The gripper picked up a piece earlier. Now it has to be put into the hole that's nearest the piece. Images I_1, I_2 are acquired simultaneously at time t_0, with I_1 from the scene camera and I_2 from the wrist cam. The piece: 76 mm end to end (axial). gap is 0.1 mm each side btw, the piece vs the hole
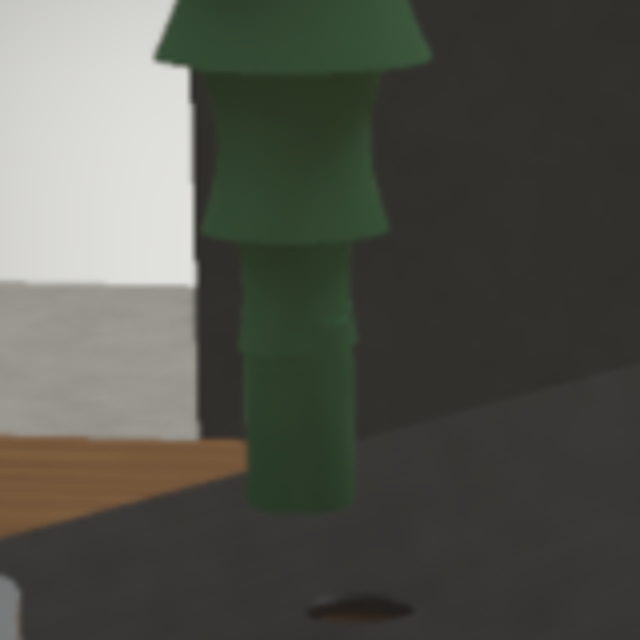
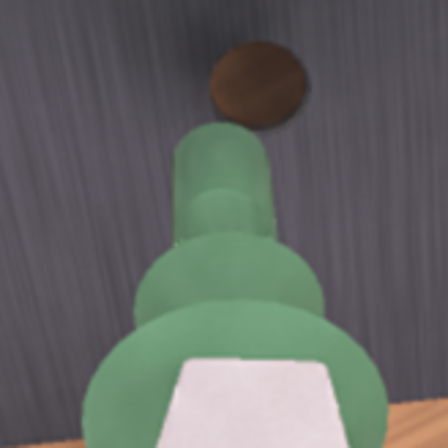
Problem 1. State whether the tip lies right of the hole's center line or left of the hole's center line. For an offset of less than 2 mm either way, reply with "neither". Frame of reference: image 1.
Left
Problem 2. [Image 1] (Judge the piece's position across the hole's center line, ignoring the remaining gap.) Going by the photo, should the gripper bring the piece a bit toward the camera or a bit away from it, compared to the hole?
A bit toward the camera, 1.2 mm.
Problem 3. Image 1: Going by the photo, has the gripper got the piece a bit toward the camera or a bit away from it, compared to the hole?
A bit away from the camera, 1.2 mm.
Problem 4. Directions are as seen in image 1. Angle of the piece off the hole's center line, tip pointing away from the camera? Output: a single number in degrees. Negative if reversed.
0
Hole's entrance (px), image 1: (360, 607)
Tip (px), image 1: (301, 503)
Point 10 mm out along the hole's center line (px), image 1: (358, 518)
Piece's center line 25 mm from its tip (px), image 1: (296, 276)
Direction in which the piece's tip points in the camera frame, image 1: [-0.02, 0.98, 0.19]
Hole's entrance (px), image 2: (258, 89)
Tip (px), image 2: (220, 164)
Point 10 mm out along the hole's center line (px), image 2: (262, 130)
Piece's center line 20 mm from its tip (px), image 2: (226, 258)
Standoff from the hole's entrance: 11.6 mm
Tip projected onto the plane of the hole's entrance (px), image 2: (217, 116)
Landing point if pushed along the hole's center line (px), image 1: (303, 606)
